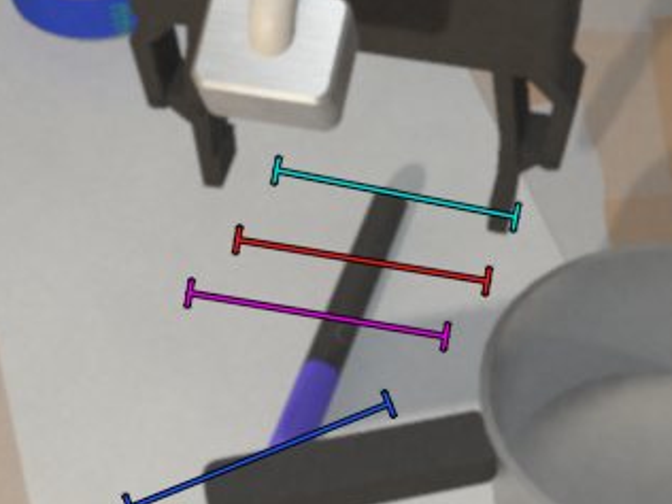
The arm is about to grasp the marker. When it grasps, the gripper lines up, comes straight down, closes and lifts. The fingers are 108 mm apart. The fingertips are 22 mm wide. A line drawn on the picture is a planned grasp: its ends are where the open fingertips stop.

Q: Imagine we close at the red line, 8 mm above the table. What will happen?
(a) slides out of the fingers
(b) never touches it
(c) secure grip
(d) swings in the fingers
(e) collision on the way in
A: c
